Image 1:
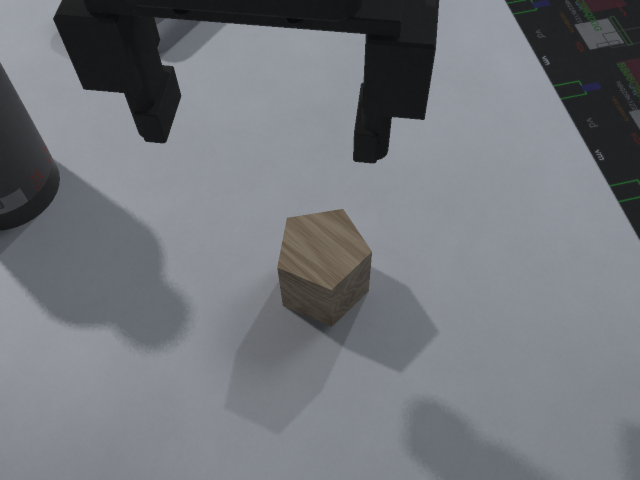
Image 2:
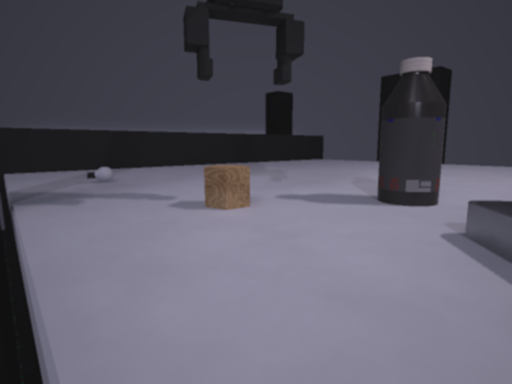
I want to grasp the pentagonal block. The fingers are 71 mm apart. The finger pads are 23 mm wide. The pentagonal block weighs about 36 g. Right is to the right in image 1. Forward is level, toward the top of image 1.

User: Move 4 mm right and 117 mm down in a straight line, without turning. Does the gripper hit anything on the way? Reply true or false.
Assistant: true
